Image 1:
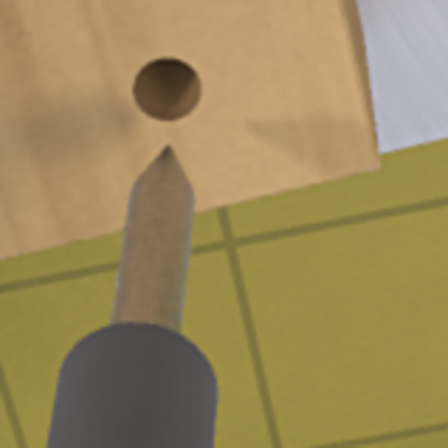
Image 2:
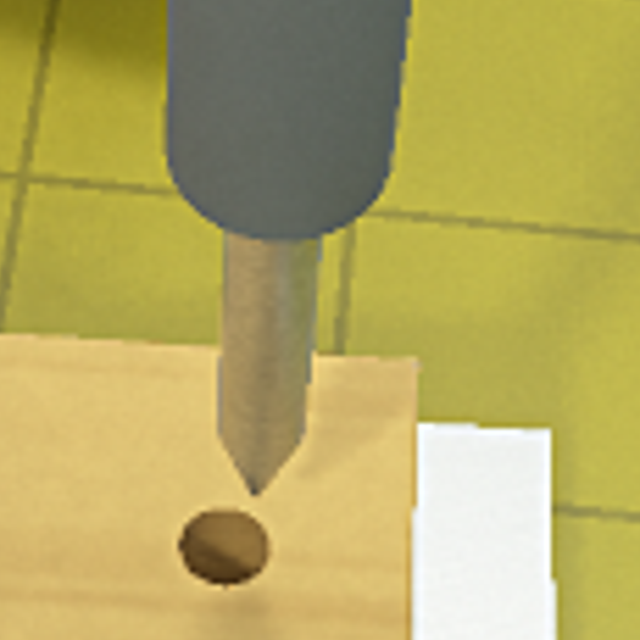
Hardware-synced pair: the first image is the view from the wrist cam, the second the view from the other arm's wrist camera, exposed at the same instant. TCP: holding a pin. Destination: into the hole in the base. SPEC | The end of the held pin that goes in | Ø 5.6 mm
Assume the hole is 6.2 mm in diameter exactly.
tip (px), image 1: [168, 149]
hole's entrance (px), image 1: [167, 89]
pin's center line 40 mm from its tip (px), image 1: [134, 413]
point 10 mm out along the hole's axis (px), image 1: [167, 144]
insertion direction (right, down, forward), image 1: [0.01, -0.68, 0.73]
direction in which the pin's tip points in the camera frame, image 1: [0.07, -0.68, 0.73]
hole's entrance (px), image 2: [224, 546]
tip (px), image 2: [256, 491]
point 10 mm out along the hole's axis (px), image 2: [230, 463]
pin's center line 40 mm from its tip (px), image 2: [281, 114]
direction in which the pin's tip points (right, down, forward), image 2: [0.00, 0.50, 0.87]
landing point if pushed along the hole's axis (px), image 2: [251, 553]
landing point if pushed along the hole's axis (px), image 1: [168, 108]
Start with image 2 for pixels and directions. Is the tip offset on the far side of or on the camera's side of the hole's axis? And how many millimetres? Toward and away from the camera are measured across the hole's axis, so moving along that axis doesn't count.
camera's side, 0.3 mm
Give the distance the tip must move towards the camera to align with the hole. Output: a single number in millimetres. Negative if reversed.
-0.3
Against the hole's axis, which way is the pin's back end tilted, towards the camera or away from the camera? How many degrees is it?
towards, 3°
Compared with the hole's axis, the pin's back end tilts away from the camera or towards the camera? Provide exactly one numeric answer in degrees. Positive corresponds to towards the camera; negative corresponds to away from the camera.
+3
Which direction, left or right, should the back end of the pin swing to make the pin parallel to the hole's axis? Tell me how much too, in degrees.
right, 1°
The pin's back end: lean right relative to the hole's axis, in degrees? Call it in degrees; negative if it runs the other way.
-1
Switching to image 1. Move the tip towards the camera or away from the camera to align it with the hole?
towards
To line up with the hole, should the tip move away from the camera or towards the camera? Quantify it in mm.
towards, 1.8 mm
